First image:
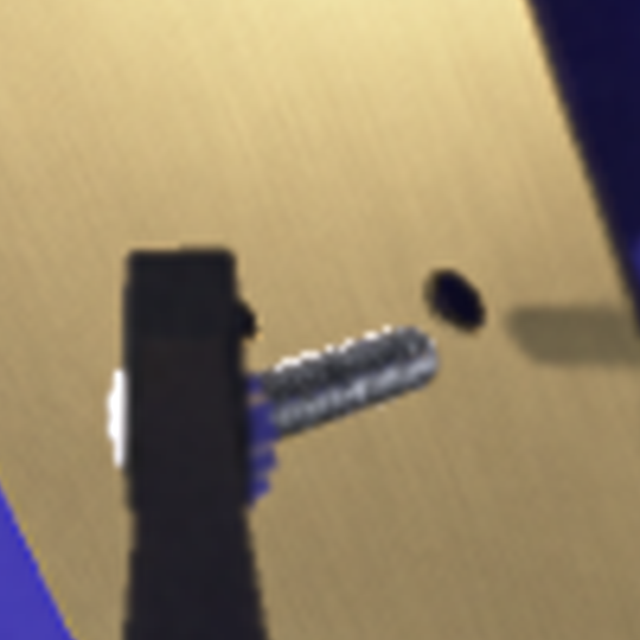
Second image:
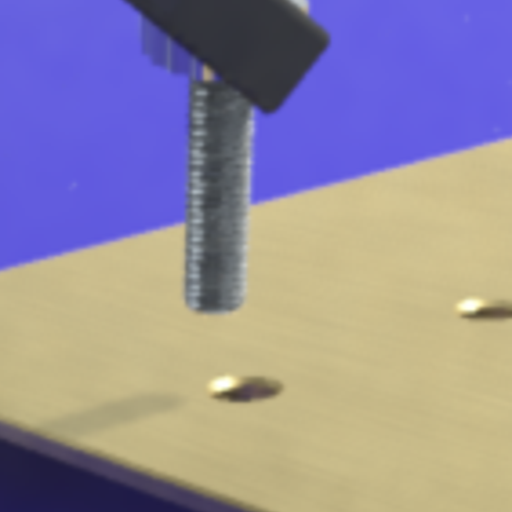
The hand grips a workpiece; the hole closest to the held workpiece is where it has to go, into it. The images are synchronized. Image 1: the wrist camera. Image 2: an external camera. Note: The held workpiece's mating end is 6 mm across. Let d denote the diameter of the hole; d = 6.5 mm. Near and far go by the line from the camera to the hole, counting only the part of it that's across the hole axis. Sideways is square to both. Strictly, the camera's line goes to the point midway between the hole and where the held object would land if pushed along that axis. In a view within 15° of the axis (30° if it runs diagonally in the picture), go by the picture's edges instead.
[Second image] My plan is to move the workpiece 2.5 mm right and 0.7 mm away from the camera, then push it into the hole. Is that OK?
No. Tilt the workpiece's back end 4° left and 16° away from the camera, pivoting on its tip. Then make that move, and push it straight in.
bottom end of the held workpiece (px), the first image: x=414, y=356
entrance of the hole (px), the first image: x=453, y=304
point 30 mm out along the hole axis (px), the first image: x=227, y=461
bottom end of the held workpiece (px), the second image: x=214, y=301
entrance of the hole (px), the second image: x=244, y=389
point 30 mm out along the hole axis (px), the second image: x=230, y=70
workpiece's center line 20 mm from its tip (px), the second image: x=220, y=104
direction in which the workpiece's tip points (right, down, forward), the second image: [-0.01, 0.80, 0.60]
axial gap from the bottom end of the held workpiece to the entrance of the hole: 8.9 mm
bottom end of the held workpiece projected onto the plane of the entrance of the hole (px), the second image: x=218, y=392
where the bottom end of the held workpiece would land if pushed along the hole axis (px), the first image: x=475, y=313
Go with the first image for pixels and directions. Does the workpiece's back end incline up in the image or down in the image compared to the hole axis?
up
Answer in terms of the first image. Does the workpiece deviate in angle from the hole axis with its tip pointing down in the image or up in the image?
down
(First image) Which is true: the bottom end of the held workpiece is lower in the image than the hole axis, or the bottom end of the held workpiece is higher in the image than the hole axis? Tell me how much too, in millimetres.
lower, 1.9 mm
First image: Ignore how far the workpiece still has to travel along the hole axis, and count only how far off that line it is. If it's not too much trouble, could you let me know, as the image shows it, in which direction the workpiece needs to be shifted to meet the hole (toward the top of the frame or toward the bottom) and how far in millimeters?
Toward the top of the frame, 1.9 mm
